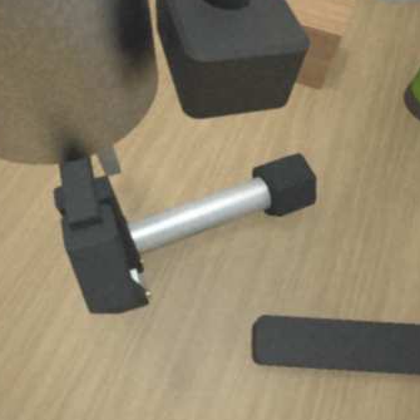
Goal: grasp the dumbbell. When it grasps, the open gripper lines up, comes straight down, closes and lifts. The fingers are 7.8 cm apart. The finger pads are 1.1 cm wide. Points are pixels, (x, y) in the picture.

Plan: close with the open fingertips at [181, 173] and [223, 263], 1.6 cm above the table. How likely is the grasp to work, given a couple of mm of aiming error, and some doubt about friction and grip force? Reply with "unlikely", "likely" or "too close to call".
likely
